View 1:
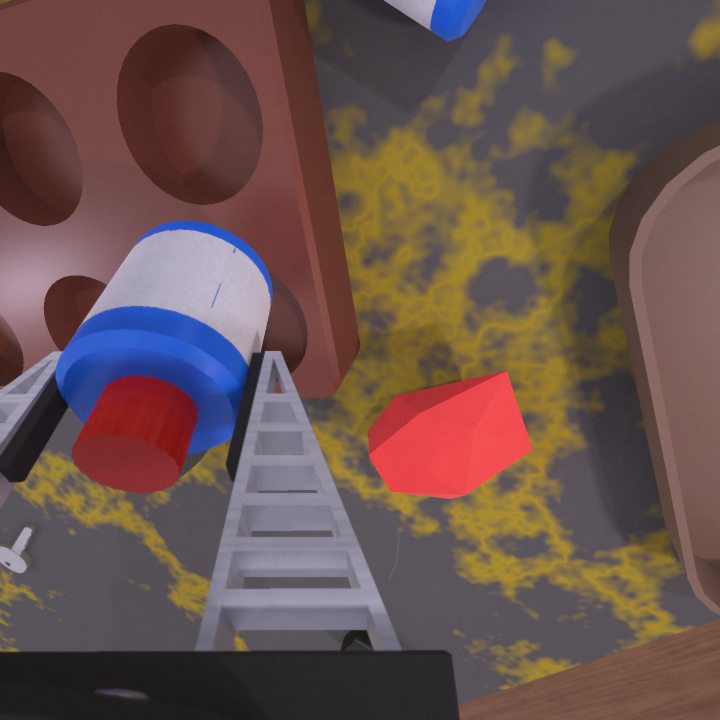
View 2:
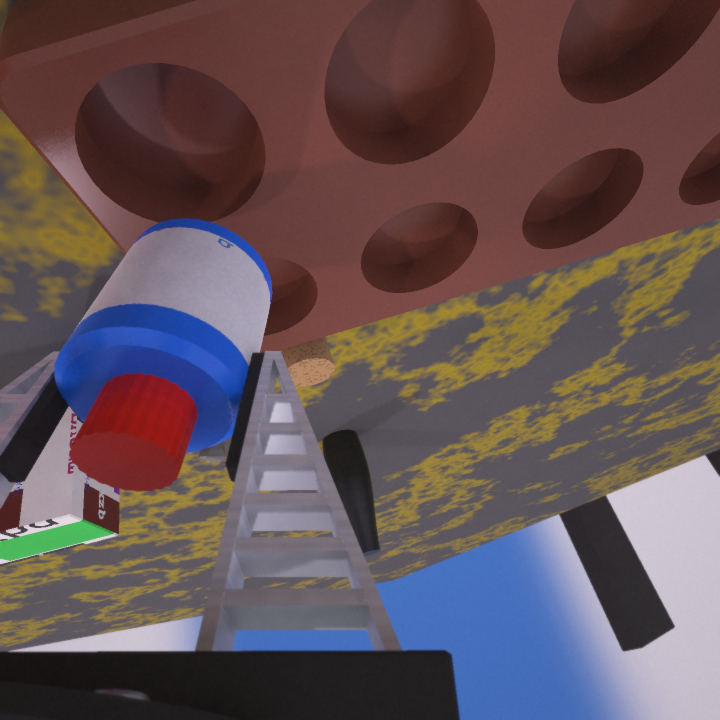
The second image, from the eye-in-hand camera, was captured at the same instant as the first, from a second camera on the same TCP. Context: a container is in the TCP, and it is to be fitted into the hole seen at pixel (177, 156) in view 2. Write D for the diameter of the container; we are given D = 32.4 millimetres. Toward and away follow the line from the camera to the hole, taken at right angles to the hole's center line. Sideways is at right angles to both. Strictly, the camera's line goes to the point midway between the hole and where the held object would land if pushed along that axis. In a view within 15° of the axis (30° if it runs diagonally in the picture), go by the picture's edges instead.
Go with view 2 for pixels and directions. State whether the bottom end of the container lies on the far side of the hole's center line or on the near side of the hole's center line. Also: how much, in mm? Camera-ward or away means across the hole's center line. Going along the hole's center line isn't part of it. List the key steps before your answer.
View 2: leading end at [204, 278], hole at [177, 156]
View 1: leading end at [204, 280], hole at [244, 326]
Let g be the gap along the axis, d the offset away from view 2's camera, and s the offset to the right in view 2
s ≈ 3.3 mm
In view 2 it looks 26.2 mm out along the axis: 0.56 g + 0.83 d - 0.02 s = 26.2
In view 1 it looks -0.5 mm out along the axis: 0.6 g - 0.65 d + 0.47 s = -0.5
Solving: g = 17.8 mm, d = 19.6 mm
=> far side, 19.6 mm

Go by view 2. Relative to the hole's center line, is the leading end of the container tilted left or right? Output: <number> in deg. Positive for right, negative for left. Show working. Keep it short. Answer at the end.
Leading end at [204, 278]
50 mm back along its center line: [129, 455]
If it were straight, that would be at [226, 481]
The difference has a component of 90.7 px left
At about 6.31 px/mm, that's 90.7 / 6.31 = 14.4 mm
Its tail end leans asin(14.4 / 50) = 17° that way, so its leading end points right
=> 17

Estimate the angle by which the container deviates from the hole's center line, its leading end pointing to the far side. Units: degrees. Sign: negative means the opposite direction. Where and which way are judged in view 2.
12

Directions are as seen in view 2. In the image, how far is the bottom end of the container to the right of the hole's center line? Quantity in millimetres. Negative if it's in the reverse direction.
3.3
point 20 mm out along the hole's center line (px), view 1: [209, 357]
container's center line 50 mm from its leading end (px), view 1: [130, 457]
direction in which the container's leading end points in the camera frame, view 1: [0.00, -0.69, 0.73]
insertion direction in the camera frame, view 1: [0.24, -0.46, 0.86]
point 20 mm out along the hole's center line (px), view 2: [182, 217]
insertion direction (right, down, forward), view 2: [-0.25, -0.83, 0.51]
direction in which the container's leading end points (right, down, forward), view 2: [0.00, -0.69, 0.73]
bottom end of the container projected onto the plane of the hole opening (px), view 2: [198, 226]
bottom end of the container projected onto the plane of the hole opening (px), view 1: [239, 259]
